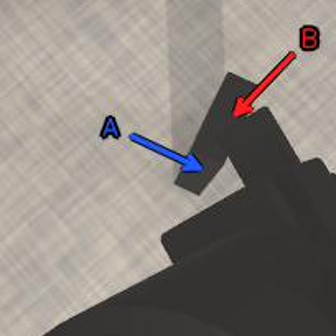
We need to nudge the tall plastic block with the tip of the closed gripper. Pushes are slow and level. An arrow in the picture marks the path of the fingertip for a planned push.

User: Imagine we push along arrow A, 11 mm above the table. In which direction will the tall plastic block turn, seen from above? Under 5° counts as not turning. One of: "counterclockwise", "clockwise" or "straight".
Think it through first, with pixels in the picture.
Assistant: The push goes from (132, 136) to (199, 167).
In the picture, it goes mostly right.
The center of mass is at (211, 140). Projected to the push's height, it's at (203, 154).
The push's line passes below the center of mass.
Pushing right, below the center of mass, turns it counterclockwise.
Answer: counterclockwise
